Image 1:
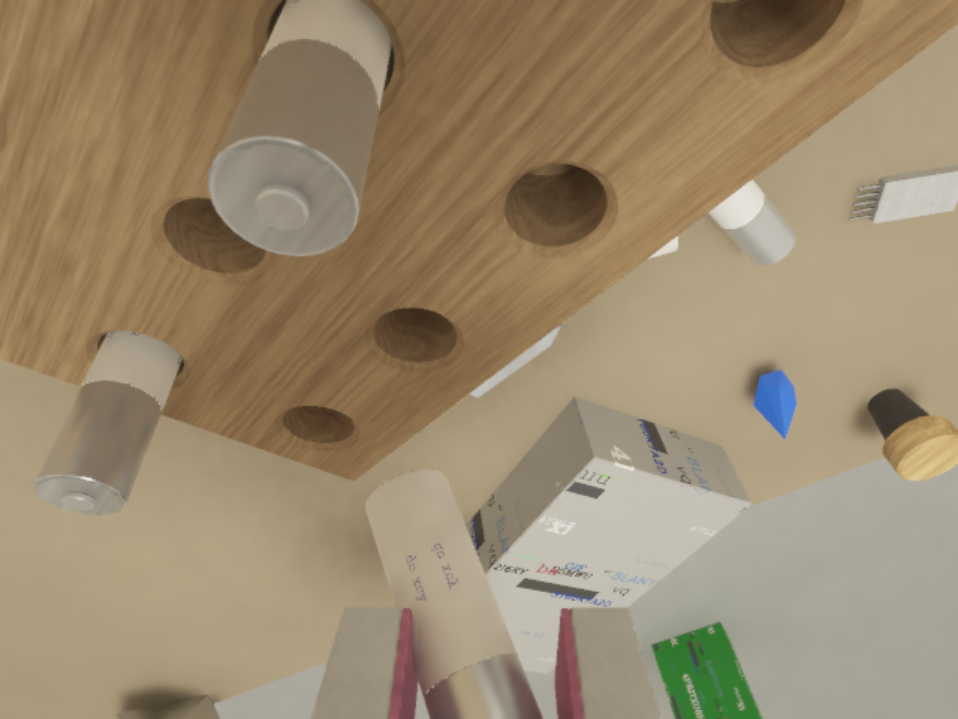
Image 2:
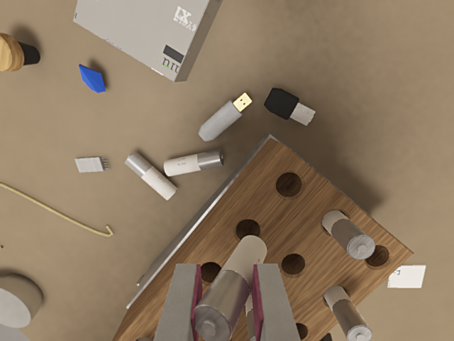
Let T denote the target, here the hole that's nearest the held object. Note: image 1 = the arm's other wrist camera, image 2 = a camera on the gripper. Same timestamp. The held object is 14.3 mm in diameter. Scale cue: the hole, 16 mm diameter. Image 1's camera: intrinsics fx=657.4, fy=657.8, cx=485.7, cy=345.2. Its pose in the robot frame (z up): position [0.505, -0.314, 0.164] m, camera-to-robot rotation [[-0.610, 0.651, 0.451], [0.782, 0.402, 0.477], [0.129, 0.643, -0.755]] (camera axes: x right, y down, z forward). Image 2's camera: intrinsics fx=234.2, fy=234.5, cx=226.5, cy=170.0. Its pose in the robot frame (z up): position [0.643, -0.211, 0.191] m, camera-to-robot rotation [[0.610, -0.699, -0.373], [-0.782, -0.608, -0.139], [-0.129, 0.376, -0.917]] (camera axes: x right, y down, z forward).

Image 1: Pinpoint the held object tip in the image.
(406, 492)
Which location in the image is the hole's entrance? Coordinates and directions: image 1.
(414, 342)
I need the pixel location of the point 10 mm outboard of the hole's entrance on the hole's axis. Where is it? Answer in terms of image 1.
(410, 384)
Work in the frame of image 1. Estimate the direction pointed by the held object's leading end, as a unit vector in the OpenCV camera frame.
[-0.37, -0.72, 0.59]
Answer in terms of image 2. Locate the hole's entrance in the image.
(248, 231)
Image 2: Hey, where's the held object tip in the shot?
(253, 248)
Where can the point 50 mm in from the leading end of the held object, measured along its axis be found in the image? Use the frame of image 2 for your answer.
(210, 325)
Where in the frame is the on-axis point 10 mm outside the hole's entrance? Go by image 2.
(249, 239)
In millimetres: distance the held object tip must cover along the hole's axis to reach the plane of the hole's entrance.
28.4 mm
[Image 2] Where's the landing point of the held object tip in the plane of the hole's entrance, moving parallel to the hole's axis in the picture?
(248, 223)
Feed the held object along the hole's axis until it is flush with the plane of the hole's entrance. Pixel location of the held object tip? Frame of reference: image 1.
(417, 361)
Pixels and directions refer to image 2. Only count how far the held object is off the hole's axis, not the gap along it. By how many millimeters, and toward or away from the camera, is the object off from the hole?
5.6 mm toward the camera.
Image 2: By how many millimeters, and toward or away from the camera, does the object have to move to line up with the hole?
5.6 mm away from the camera.
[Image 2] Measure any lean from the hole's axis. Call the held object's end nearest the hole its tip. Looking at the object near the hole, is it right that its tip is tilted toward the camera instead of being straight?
No
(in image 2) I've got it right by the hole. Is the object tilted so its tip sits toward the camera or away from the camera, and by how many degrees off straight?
Tip away from the camera, 5°
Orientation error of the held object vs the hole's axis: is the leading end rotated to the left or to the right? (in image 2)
Right
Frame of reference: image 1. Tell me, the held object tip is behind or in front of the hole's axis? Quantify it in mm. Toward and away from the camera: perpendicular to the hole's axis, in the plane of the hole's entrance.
Behind, 5.7 mm
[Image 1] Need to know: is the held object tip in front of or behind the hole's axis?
Behind
